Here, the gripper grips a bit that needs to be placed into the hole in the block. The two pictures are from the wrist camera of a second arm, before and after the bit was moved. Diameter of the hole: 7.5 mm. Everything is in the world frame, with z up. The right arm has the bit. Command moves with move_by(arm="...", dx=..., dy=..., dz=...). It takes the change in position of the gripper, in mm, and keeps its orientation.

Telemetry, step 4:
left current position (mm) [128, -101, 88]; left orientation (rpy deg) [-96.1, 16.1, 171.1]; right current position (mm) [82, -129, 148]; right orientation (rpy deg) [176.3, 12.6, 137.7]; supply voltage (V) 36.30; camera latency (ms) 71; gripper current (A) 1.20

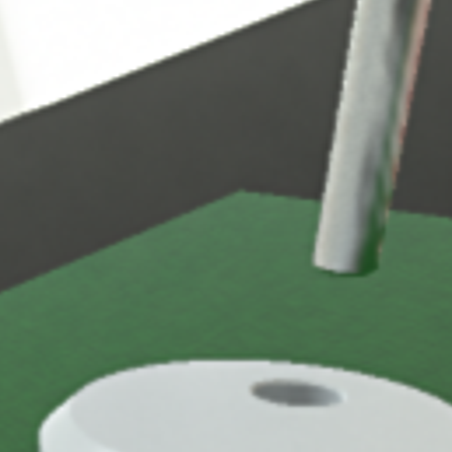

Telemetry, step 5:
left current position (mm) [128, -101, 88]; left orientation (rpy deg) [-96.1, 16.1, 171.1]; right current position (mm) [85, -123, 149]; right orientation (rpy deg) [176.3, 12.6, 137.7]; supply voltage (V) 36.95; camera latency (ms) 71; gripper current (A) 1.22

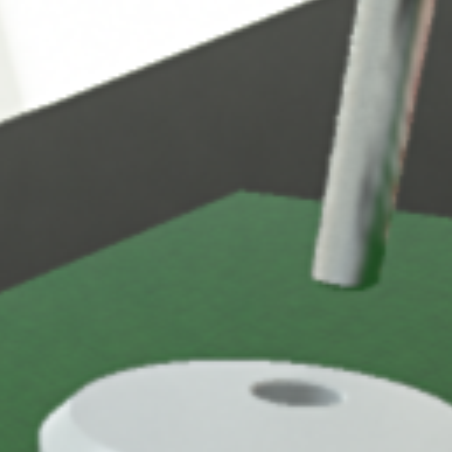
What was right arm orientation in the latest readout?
[176.3, 12.6, 137.7]
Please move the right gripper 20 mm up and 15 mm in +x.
move_by(arm="right", dx=15, dy=0, dz=20)
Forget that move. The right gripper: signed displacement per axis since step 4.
[3, 6, 1]
